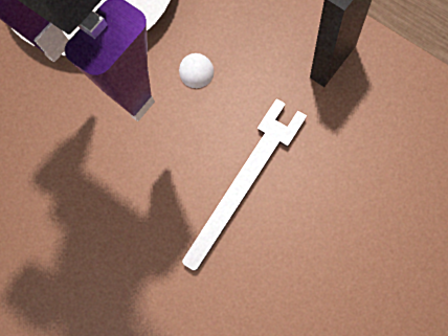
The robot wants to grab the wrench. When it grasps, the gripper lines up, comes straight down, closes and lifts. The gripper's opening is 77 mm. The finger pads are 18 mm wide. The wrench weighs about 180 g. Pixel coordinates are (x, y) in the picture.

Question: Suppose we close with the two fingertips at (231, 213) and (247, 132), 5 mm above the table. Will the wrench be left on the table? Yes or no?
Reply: Yes
